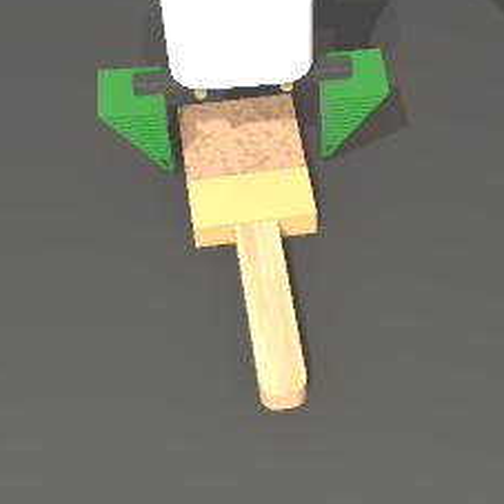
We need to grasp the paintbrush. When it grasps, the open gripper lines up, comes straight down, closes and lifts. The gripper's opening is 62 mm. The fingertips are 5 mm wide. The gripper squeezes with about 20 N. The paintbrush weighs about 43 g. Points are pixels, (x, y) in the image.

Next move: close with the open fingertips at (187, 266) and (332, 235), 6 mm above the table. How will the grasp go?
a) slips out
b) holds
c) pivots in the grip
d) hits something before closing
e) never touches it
b
